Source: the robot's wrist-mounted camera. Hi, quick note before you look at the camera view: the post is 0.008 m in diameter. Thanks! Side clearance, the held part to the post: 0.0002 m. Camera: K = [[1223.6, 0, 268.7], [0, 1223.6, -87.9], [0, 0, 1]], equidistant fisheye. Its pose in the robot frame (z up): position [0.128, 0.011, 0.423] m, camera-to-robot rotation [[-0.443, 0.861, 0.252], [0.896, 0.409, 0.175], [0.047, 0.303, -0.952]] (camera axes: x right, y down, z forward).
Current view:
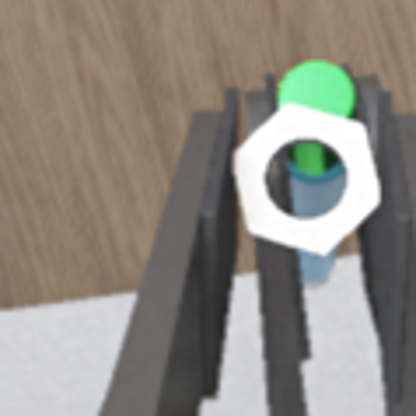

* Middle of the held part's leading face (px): (307, 184)
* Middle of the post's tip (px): (317, 95)
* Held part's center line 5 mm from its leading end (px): (306, 180)
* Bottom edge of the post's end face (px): (318, 131)
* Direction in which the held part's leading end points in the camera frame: [0.04, 0.30, 0.95]
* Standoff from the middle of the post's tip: 1.0 mm
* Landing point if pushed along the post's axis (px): (307, 186)
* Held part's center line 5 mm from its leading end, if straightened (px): (307, 173)
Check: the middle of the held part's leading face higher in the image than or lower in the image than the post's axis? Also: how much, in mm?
Lower, 9.6 mm
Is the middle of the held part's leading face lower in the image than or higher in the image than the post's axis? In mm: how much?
Lower, 9.6 mm
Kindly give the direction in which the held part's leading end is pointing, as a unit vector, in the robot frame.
[0.48, 0.33, -0.81]
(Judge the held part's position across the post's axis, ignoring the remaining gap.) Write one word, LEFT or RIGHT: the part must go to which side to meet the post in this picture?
RIGHT
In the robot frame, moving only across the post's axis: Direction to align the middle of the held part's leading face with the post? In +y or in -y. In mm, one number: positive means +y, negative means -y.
-1.8
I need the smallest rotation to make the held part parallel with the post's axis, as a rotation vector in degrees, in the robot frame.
[3, -7, -1]
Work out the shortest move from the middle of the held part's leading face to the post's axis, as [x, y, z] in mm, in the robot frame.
[-7.1, -1.8, -6.4]
